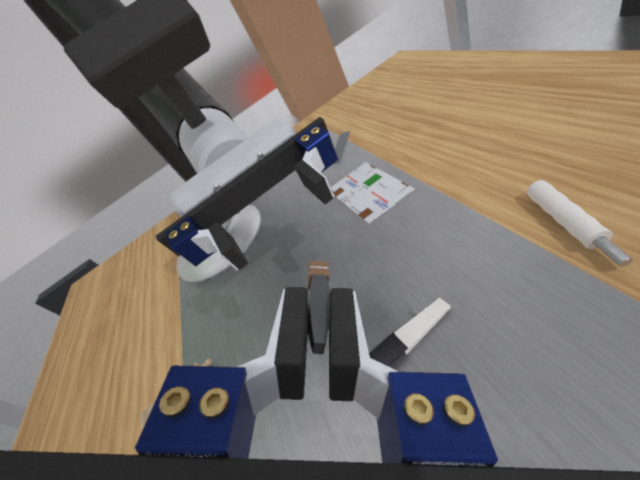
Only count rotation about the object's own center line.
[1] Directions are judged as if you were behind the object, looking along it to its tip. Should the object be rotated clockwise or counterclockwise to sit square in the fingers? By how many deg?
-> counterclockwise, 4°
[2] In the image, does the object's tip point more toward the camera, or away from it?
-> away
